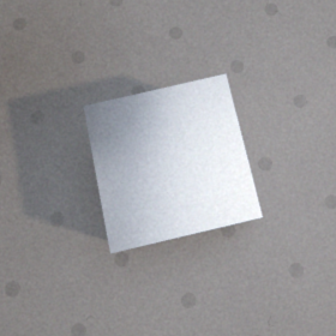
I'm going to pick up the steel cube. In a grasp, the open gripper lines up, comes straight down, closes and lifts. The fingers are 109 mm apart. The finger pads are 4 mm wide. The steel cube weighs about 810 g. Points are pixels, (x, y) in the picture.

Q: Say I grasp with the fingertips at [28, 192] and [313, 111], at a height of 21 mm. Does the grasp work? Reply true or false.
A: true
